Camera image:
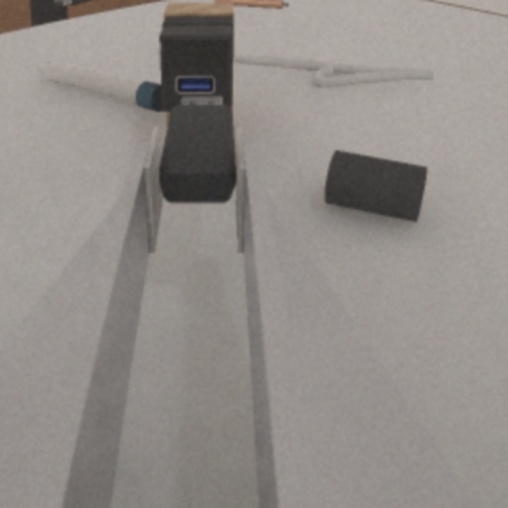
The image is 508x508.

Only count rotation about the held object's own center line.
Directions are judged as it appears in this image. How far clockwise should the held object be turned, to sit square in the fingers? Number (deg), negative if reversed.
0
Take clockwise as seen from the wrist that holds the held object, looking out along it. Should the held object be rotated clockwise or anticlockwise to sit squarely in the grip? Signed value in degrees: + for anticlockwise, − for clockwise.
0
